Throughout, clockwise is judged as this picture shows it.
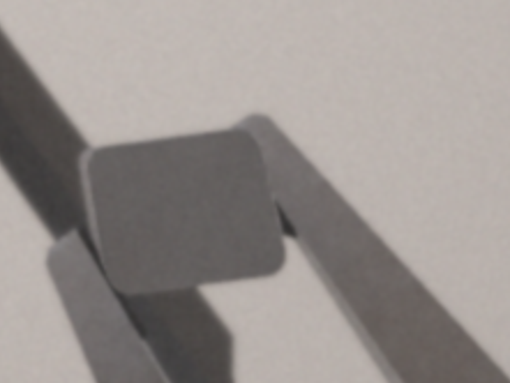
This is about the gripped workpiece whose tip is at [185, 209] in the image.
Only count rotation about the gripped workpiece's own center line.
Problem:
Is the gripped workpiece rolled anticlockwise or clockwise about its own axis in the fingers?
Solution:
clockwise
